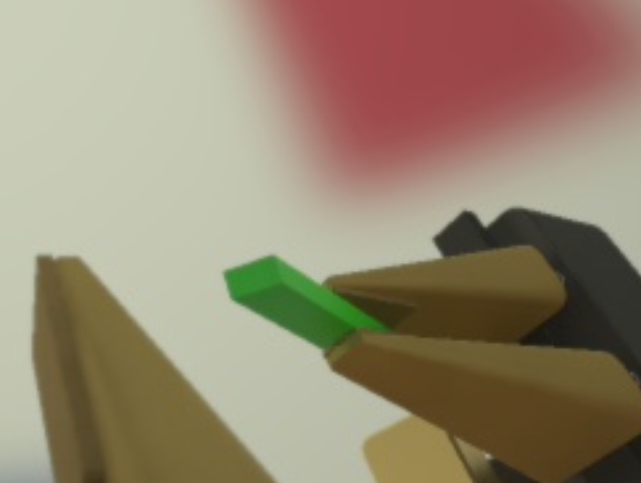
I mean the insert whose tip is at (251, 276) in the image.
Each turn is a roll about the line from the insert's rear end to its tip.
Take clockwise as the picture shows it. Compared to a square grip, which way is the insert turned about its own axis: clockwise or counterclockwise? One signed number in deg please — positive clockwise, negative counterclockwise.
9

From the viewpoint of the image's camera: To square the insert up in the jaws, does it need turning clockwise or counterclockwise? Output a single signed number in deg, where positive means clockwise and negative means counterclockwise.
-9

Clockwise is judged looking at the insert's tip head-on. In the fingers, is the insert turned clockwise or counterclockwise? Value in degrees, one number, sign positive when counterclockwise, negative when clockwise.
-9
